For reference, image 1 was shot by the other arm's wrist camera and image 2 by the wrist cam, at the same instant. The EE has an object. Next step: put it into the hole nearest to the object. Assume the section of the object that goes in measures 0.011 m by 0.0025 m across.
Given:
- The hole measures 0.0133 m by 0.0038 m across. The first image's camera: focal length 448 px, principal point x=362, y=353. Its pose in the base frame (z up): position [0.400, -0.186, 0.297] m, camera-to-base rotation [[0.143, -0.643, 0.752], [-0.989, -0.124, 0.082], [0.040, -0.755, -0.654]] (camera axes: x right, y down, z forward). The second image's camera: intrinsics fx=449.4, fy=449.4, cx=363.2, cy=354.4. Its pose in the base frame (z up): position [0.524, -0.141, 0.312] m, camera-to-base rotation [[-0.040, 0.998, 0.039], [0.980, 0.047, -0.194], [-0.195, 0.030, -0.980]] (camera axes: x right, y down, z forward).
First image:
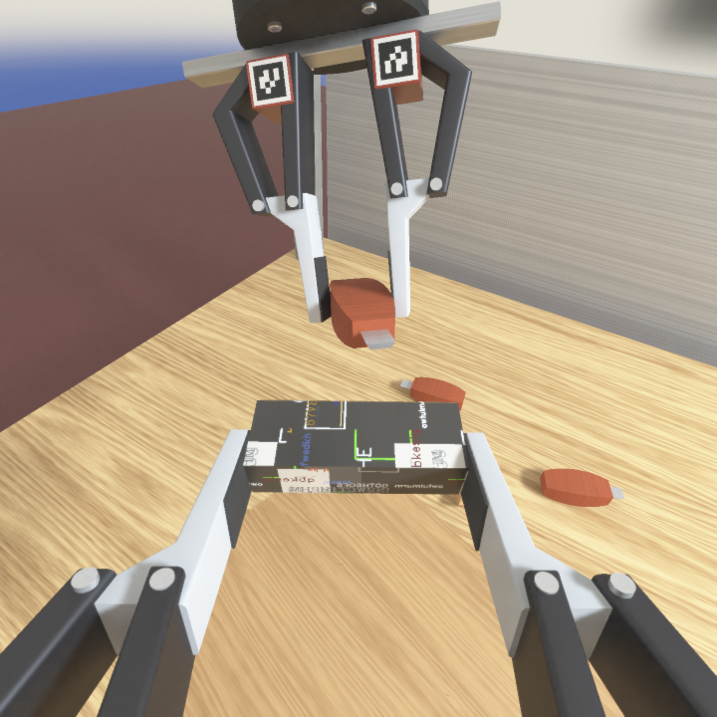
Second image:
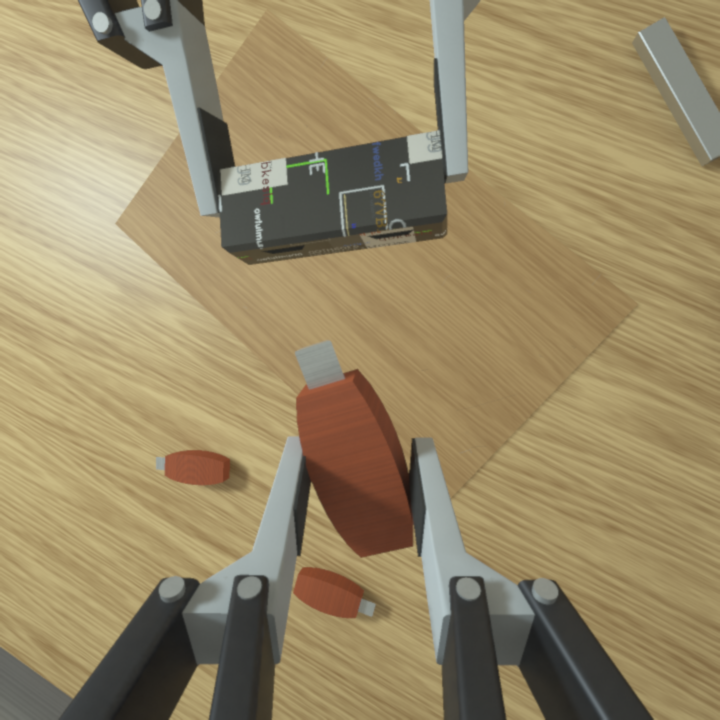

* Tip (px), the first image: x=381, y=345
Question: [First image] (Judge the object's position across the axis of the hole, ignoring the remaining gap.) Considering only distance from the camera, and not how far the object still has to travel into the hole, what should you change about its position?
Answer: Move it farther from the camera
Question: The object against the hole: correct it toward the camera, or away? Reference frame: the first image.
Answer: away
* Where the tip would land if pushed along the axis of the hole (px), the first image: x=383, y=408
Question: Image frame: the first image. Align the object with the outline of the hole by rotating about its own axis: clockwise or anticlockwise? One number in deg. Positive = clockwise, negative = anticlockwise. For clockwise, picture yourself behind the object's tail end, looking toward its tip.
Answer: +0.3
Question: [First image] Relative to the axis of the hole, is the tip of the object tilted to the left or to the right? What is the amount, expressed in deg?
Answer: Right, 13.3°
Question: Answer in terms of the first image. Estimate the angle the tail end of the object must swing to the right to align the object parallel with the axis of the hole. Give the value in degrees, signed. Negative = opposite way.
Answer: +13.3
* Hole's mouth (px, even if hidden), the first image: x=402, y=409
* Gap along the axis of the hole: 28.3 mm
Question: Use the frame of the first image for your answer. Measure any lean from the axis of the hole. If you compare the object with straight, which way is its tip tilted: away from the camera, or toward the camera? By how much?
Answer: Toward the camera, 18.9 degrees
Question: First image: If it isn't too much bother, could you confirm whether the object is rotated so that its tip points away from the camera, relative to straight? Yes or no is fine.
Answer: No
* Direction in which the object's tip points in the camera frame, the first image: [0.20, 0.44, -0.88]
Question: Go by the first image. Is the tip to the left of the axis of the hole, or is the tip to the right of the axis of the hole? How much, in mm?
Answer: Left, 6.4 mm
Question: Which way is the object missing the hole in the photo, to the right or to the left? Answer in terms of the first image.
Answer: It's missing it to the left.
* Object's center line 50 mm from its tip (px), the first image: x=355, y=300
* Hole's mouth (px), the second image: x=285, y=250
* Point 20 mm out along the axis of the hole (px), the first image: x=399, y=363
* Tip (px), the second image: x=313, y=345
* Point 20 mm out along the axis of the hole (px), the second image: x=289, y=318
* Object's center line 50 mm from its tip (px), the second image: x=371, y=497
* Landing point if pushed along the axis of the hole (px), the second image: x=306, y=246
